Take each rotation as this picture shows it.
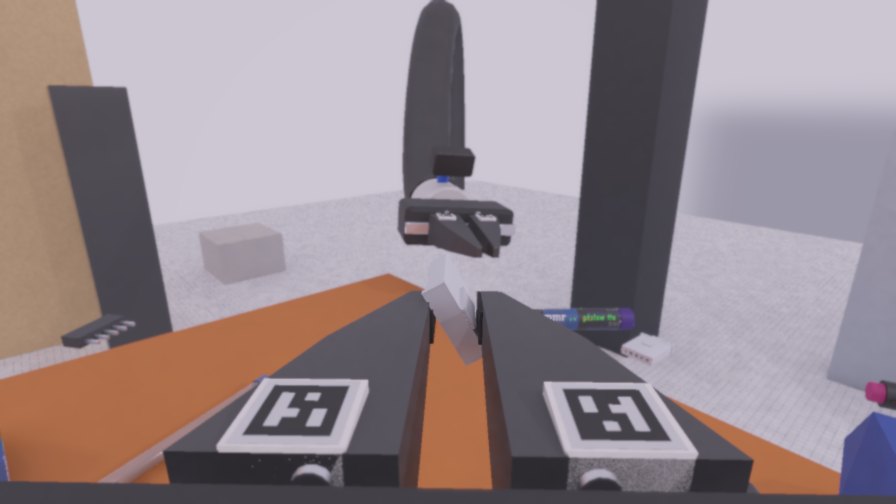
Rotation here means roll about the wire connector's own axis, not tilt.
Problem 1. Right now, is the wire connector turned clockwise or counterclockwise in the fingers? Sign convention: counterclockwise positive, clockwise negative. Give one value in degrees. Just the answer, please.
29
